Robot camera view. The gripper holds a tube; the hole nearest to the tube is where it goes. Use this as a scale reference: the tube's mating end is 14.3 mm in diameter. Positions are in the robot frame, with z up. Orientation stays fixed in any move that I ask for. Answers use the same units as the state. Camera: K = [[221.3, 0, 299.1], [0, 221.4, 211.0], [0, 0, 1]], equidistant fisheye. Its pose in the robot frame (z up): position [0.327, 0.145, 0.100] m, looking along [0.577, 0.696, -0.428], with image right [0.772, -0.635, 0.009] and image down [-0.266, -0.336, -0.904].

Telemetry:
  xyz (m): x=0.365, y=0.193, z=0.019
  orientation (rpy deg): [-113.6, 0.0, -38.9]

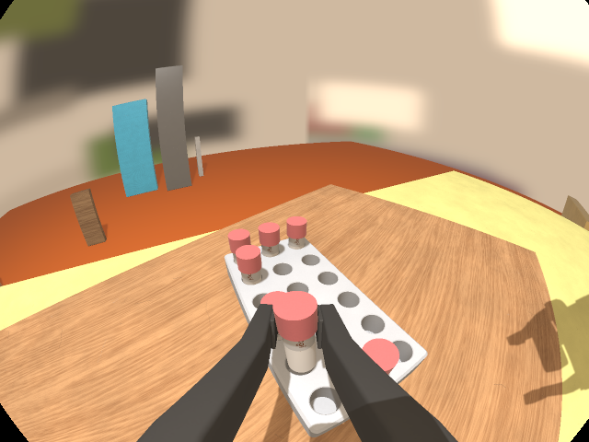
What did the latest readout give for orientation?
[-113.6, 0.0, -38.9]
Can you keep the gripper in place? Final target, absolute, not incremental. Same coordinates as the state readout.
x=0.365, y=0.193, z=0.019
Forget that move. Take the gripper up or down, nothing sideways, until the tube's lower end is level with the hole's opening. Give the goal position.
x=0.365, y=0.193, z=0.017
